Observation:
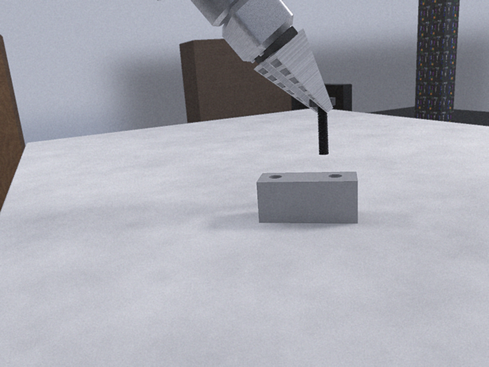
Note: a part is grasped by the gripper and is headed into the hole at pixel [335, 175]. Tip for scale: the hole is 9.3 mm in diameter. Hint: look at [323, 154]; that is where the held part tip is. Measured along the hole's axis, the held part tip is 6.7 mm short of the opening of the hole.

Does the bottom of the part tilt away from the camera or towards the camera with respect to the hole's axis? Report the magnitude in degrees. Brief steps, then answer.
If it were straight, the part would be seen about 78° from end-on
It's seen about 79° from end-on
Its back end leans 79 - 78 = 1° away from the camera, so its bottom points towards the camera
So: 1° towards

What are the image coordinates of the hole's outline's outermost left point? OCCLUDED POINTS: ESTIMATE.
[328, 176]

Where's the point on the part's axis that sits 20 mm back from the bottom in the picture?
[322, 128]

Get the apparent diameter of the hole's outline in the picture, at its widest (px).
14

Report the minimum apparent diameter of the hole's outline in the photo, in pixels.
3

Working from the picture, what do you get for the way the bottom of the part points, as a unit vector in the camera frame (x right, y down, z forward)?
[0.08, 0.97, 0.25]

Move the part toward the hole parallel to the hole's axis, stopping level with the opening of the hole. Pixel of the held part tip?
[323, 162]
